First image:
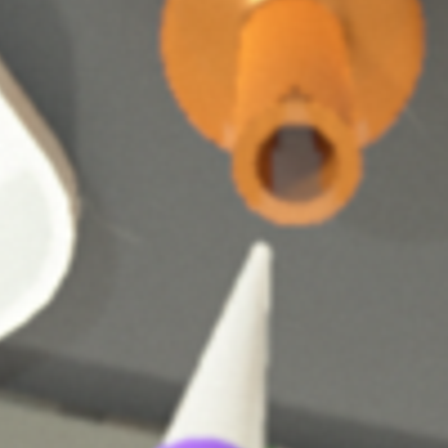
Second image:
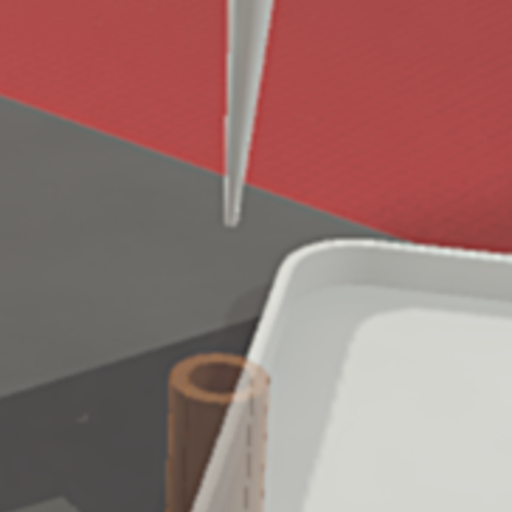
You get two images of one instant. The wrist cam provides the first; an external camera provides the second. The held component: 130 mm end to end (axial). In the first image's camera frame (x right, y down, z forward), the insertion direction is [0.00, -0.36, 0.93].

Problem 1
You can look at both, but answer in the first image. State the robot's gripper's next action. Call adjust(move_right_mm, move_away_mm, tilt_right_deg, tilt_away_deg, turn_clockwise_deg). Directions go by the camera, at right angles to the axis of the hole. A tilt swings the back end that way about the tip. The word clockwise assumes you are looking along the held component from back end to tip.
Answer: adjust(3.6, -2.4, 4, 0, 0)
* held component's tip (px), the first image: (261, 252)
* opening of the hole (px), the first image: (296, 163)
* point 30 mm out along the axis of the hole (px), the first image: (299, 258)
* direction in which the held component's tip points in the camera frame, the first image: [0.08, -0.37, 0.93]
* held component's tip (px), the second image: (230, 223)
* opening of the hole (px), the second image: (220, 377)
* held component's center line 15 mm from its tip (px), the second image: (240, 120)
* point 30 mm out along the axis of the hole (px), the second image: (227, 179)
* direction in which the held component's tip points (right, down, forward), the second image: [-0.05, 0.93, 0.38]
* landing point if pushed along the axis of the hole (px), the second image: (224, 363)
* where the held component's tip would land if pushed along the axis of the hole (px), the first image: (263, 185)
